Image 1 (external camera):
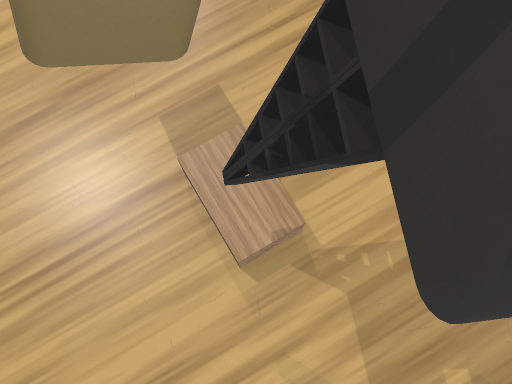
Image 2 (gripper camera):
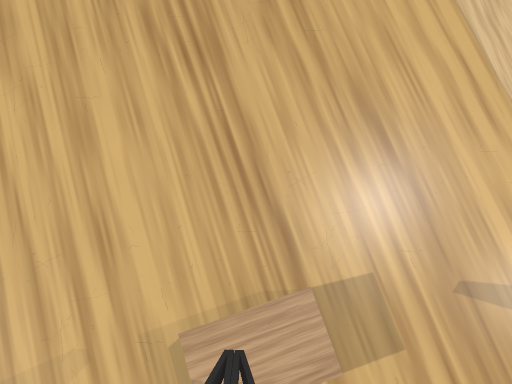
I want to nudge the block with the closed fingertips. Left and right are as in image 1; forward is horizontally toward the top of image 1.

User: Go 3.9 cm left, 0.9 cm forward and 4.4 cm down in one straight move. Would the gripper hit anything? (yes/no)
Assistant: no
